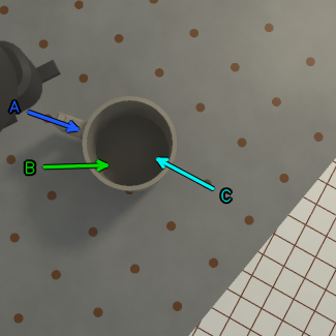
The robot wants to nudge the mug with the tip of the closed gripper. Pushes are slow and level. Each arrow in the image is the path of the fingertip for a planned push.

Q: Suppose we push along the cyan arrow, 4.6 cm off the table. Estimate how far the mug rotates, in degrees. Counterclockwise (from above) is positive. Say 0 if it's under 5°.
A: 0
